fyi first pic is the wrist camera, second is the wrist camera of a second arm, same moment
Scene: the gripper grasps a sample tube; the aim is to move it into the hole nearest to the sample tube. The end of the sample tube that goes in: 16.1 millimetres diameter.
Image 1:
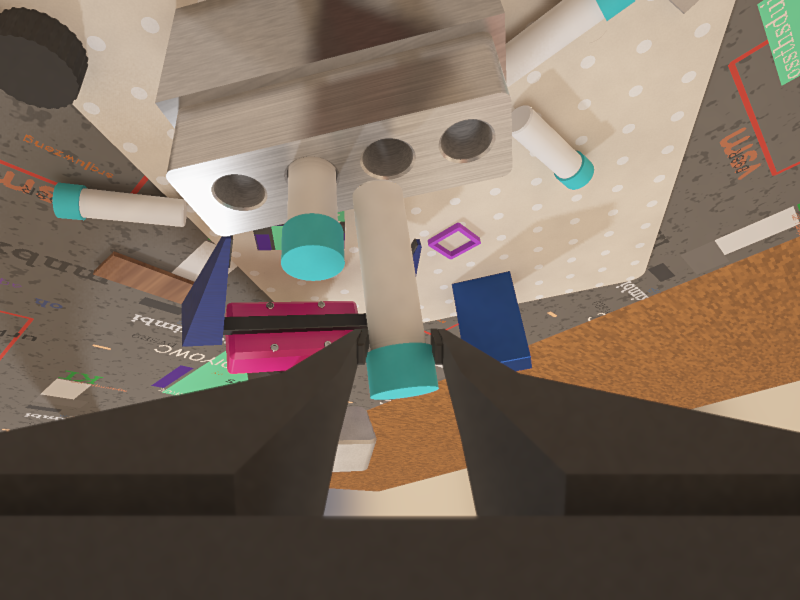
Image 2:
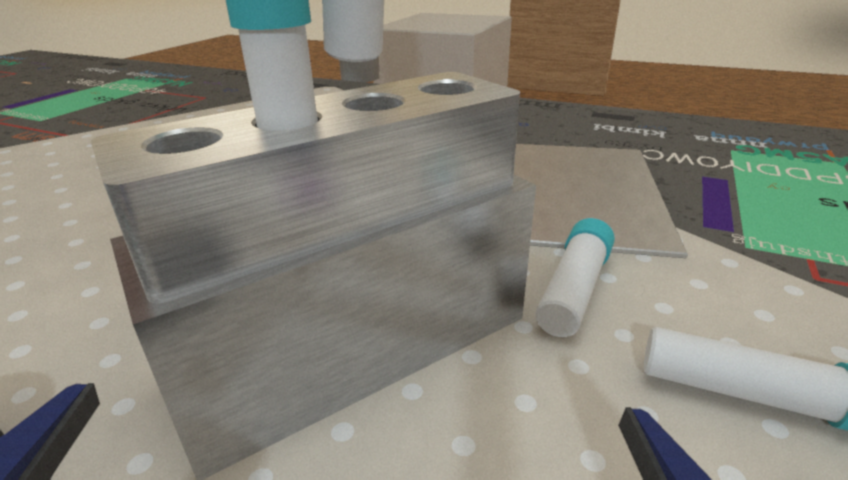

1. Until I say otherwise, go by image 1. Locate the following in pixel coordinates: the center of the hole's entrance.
(388, 159)
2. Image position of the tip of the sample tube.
(377, 192)
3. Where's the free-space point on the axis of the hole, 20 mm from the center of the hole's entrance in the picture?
(393, 206)
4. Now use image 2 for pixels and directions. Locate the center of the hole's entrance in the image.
(373, 101)
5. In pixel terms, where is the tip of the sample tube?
(353, 51)
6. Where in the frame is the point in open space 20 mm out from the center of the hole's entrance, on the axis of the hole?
(368, 28)
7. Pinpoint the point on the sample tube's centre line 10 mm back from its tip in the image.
(353, 14)
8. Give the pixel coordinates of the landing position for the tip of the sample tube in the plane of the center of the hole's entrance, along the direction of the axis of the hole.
(357, 102)
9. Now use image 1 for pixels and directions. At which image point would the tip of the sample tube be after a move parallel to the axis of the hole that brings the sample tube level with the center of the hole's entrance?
(374, 159)
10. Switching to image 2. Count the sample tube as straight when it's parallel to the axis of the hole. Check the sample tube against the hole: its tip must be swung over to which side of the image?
Right
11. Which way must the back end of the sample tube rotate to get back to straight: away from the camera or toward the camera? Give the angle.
Away from the camera, 10°
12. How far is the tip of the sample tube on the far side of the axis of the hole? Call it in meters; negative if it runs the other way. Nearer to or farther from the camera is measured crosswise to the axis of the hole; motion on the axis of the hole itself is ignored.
-0.0006
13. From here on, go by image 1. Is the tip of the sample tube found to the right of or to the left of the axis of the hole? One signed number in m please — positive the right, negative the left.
-0.0046
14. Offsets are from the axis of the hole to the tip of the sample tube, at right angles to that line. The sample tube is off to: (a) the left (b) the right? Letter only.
a
